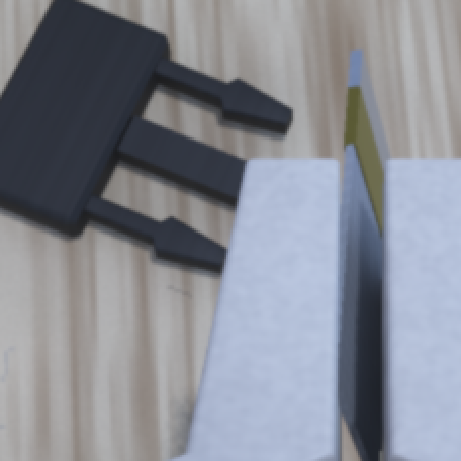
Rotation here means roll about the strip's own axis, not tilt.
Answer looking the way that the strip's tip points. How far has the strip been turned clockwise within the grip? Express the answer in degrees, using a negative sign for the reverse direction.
-12.2

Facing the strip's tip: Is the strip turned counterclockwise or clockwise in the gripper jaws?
clockwise

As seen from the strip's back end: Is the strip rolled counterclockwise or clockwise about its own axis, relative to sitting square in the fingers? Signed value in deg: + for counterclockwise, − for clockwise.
12.2

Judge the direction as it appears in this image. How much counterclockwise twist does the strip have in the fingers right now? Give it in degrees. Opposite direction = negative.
12.2
